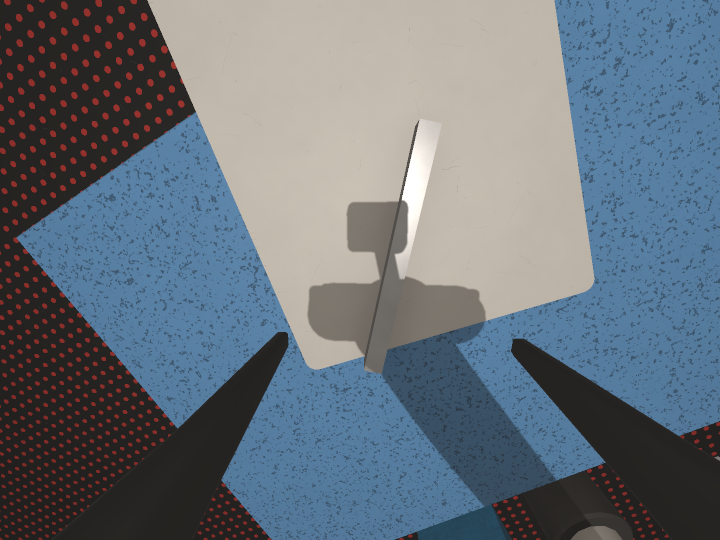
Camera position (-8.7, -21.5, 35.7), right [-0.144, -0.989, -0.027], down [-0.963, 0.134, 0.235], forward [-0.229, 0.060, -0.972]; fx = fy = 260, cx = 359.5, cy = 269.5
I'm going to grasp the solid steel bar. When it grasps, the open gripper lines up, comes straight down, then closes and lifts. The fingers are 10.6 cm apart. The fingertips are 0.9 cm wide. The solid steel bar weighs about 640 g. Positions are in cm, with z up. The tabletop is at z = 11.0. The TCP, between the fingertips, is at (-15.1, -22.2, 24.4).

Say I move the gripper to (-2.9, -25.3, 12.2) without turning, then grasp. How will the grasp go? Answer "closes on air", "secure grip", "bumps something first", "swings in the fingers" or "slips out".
swings in the fingers
